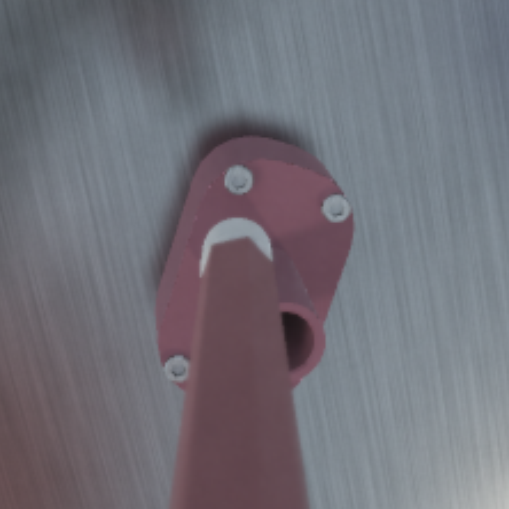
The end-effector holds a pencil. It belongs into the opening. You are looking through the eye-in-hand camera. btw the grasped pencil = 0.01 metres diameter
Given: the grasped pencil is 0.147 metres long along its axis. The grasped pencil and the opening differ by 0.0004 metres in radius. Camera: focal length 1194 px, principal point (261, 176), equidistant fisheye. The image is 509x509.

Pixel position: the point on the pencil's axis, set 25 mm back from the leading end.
(237, 287)
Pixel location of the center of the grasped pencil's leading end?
(237, 250)
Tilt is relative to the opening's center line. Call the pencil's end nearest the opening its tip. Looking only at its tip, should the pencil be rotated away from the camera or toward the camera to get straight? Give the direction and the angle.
Toward the camera, 7.7°
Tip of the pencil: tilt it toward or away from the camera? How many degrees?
Toward, 7.7°
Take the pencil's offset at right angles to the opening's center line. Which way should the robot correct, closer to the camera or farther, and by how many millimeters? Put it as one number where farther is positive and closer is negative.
+22 mm
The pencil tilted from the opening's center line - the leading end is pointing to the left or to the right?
right
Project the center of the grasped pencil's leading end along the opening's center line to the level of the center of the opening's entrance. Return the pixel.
(229, 225)
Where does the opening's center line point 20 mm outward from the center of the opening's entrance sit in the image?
(299, 393)
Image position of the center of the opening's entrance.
(282, 343)
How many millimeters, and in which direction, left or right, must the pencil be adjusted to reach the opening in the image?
2 mm, right
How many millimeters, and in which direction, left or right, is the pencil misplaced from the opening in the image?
2 mm, left
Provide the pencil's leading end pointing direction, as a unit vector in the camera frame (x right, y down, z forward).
[-0.02, -0.13, 0.99]
